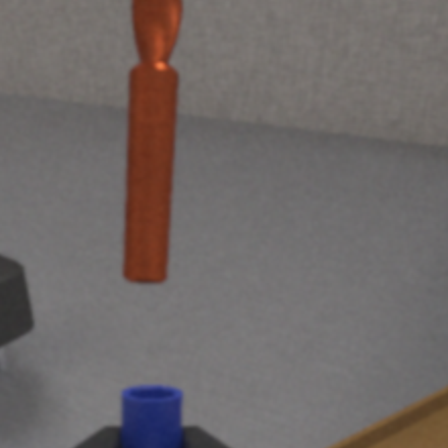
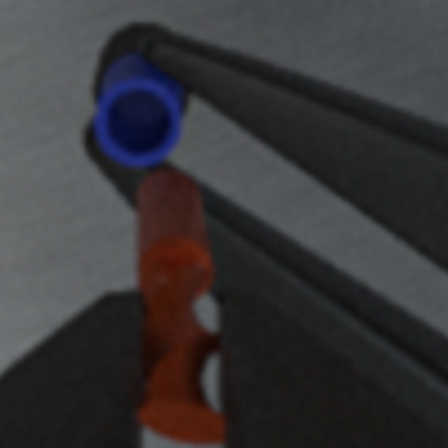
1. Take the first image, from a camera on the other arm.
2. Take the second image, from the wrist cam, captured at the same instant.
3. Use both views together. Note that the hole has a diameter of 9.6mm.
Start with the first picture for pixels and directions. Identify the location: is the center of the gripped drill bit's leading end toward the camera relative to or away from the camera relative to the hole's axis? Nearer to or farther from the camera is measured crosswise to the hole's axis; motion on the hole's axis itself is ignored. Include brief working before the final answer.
The first picture: leading end at [144, 282], hole at [151, 392]
The second picture: leading end at [168, 198], hole at [138, 122]
Let g be the gap along the axis, d the offset away from the first picture's camera, and s the offset to the right in the first picture
s ≈ -1.4 mm
In the first picture it looks 20.6 mm out along the axis: 0.96 g + 0.26 d = 20.6
In the second picture it looks 5.1 mm across the axis (right is positive): -0.89 d + 0.46 s = 5.1
Solving: g = 23.2 mm, d = -6.5 mm
Answer: Toward

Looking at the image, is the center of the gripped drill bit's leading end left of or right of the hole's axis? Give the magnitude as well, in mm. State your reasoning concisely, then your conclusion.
Leading end at [144, 282], hole at [151, 392]
Gap along the axis ≈ 23.1 mm
Pushed straight in, it lands at [145, 401]
Its miss has a component of 6.8 px left
Scale that way ≈ 4.87 px/mm
Offset = 6.8 / 4.87 = 1.4 mm
Answer: Left, 1.4 mm

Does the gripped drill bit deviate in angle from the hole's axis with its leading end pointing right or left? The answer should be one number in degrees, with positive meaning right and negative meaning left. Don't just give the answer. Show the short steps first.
Leading end at [144, 282]
30 mm back along its center line: [152, 99]
If it were straight, that would be at [144, 99]
The difference has a component of 8.5 px right
At about 5.88 px/mm, that's 8.5 / 5.88 = 1.4 mm
Its rear end leans asin(1.4 / 30) = 3° that way, so its leading end points left
Answer: -3

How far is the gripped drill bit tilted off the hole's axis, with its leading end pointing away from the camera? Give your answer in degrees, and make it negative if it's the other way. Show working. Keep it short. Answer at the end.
Leading end at [144, 282]
30 mm back along its center line: [152, 99]
If it were straight, that would be at [144, 99]
The difference has a component of 0.0 px away from the camera
At about 0.97 px/mm, that's 0.0 / 0.97 = 0.0 mm
Its rear end leans asin(0.0 / 30) = 0° that way
Answer: 0

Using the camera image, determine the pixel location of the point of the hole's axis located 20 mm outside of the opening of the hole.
[152, 294]

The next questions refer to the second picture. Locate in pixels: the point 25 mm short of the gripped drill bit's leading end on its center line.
[172, 250]

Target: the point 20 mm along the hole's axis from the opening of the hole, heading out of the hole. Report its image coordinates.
[134, 157]

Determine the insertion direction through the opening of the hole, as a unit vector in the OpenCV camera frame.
[0.01, -0.44, 0.90]

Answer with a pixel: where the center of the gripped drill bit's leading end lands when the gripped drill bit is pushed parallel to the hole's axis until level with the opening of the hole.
[169, 154]

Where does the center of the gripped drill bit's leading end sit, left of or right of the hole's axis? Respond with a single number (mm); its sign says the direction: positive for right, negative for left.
4.6

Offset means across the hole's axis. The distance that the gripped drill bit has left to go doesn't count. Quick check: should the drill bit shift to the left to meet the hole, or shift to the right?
It should shift to the left.
